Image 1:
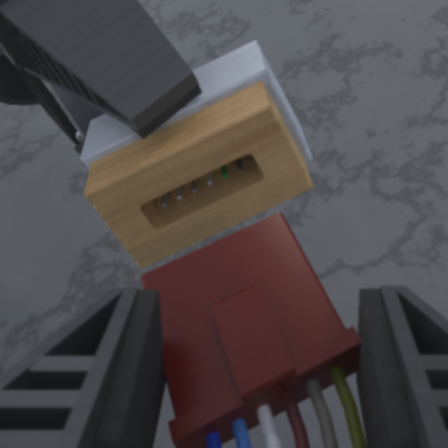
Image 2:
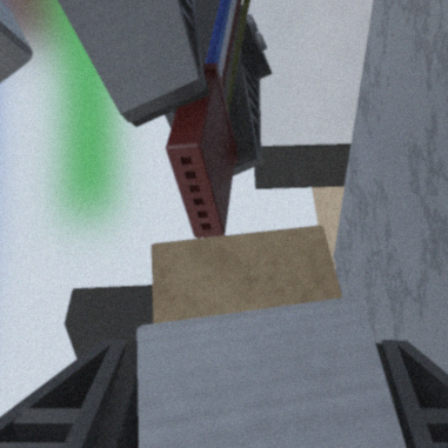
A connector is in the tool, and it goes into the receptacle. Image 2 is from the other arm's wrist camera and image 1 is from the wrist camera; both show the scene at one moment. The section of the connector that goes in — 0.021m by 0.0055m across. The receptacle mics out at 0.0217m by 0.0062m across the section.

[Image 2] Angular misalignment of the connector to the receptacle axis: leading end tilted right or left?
Left

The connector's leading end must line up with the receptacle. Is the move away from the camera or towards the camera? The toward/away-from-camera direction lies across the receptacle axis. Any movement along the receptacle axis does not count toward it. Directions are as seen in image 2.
Towards

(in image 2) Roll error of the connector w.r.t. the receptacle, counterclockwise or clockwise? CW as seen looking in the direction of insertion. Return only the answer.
Clockwise

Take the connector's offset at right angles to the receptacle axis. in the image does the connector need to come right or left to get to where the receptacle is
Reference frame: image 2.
right

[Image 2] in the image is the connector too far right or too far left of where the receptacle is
too far left

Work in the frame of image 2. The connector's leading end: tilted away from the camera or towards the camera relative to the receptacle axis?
Towards

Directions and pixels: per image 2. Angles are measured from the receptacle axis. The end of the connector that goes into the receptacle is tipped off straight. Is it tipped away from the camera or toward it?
toward

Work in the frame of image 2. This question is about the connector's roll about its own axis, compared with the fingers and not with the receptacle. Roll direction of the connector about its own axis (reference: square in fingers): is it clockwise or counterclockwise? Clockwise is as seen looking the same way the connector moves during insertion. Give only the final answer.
Counterclockwise
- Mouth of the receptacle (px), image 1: [202, 192]
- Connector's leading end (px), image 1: [216, 252]
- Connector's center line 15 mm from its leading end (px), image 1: [255, 351]
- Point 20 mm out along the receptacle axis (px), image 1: [208, 281]
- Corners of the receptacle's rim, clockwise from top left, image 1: [138, 206], [250, 152], [266, 178], [155, 230]
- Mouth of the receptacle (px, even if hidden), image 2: [231, 299]
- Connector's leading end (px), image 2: [196, 195]
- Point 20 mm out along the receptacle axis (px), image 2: [215, 177]
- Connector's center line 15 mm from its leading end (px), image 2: [208, 134]
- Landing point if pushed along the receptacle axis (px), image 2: [208, 311]
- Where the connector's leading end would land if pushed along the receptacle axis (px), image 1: [209, 172]

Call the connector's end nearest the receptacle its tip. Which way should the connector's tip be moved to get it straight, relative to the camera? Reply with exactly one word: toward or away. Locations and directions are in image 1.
away
